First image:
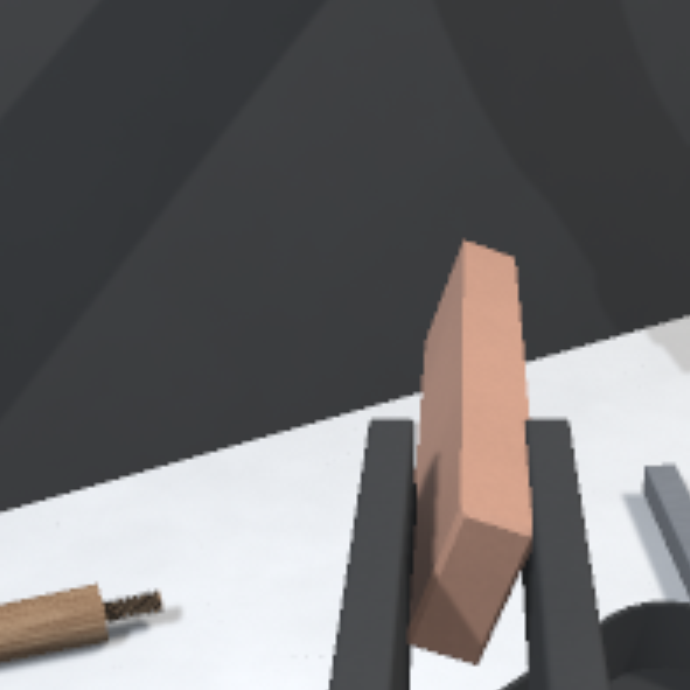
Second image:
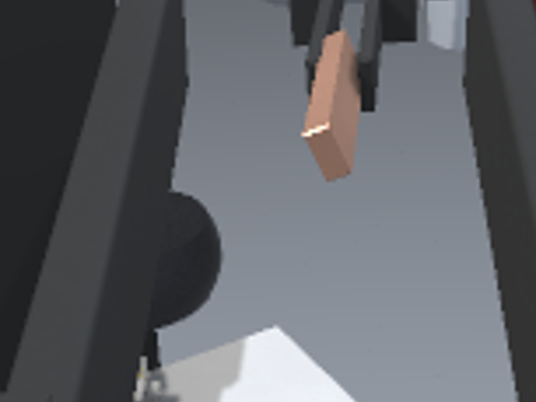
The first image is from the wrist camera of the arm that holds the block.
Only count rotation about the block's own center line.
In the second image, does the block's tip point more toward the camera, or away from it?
Toward
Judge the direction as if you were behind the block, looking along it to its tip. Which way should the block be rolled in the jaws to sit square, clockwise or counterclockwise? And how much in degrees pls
Counterclockwise, 20 deg
